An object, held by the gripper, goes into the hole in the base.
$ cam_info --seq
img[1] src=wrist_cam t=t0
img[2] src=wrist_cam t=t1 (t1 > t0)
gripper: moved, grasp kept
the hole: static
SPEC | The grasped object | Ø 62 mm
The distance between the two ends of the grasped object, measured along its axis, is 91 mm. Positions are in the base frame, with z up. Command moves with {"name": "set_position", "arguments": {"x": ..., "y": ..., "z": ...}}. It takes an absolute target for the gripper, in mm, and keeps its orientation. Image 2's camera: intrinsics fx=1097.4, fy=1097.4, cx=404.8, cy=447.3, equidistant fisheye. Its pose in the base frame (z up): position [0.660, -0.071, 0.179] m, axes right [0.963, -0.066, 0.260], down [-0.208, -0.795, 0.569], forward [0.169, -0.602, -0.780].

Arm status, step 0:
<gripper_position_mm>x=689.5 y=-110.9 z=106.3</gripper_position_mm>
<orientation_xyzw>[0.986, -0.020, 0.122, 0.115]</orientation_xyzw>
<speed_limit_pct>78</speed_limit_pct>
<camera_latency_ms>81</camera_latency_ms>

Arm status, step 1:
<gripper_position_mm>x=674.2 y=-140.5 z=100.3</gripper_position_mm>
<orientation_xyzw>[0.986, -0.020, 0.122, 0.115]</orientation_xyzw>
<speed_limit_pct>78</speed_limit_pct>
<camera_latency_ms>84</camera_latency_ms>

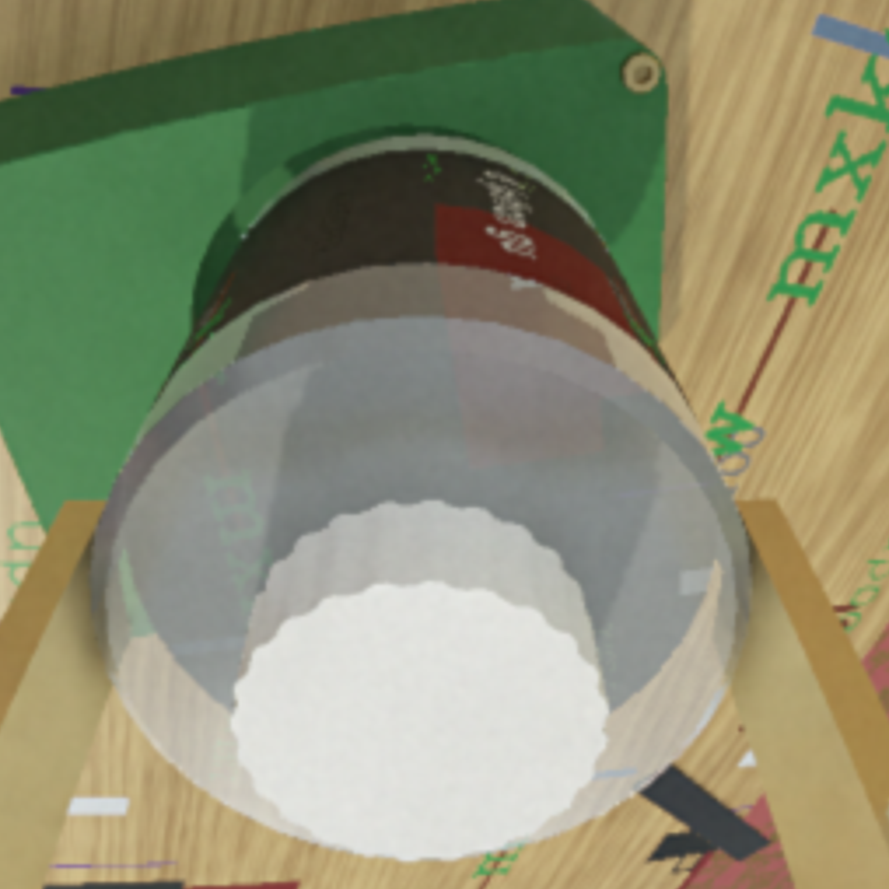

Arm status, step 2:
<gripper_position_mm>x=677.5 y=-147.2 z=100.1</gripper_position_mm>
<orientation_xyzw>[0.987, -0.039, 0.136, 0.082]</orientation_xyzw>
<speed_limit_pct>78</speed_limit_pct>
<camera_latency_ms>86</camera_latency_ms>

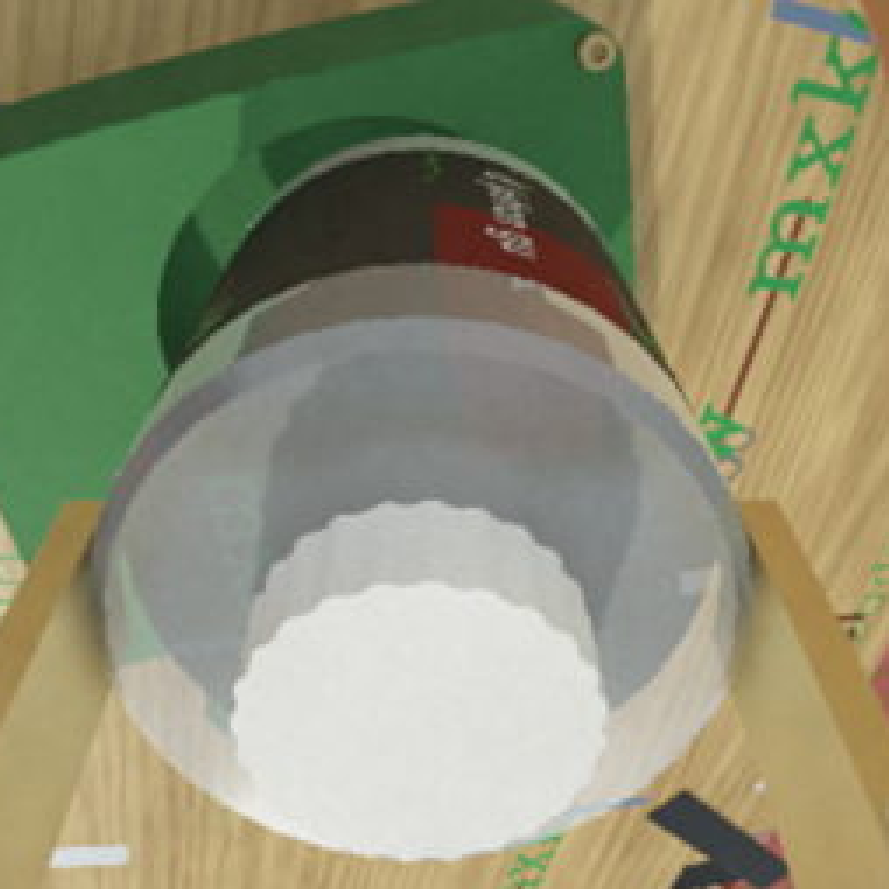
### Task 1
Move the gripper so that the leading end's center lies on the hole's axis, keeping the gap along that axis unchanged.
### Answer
{"name": "set_position", "arguments": {"x": 670.0, "y": -147.3, "z": 100.1}}
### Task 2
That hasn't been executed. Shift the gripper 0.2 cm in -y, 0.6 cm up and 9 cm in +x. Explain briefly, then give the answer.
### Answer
Now at x=677.5 y=-147.2 z=100.1
Move by x=90.0 y=-2.0 z=6.0
x: 677.5 + 90.0 = 767.5
y: -147.2 - 2.0 = -149.2
z: 100.1 + 6.0 = 106.1
Answer: {"name": "set_position", "arguments": {"x": 767.5, "y": -149.2, "z": 106.1}}
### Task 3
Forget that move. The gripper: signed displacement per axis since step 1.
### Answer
x=3.3 y=-6.7 z=-0.2
